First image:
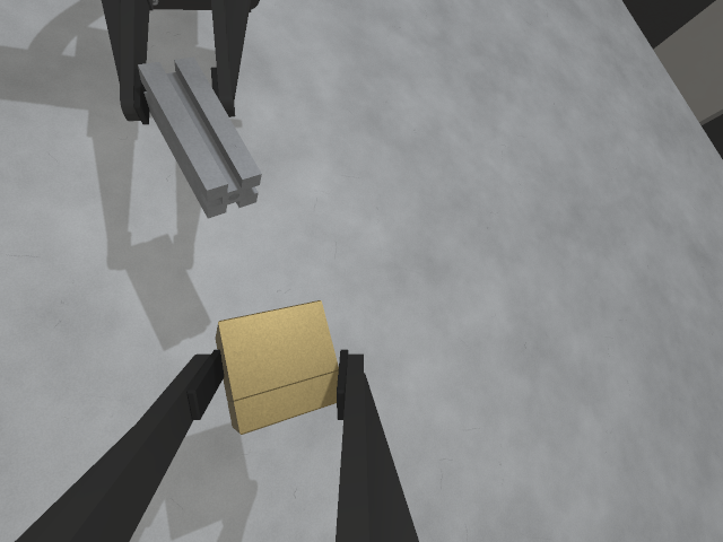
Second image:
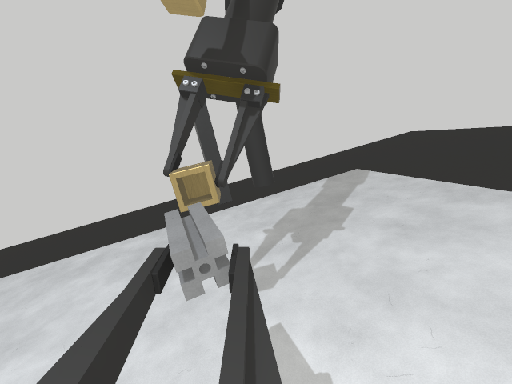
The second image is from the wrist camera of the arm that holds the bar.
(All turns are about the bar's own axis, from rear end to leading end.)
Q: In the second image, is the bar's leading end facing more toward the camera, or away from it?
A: away

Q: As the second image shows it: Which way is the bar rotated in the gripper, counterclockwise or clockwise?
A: counterclockwise

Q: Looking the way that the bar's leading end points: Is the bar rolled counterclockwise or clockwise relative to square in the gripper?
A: counterclockwise
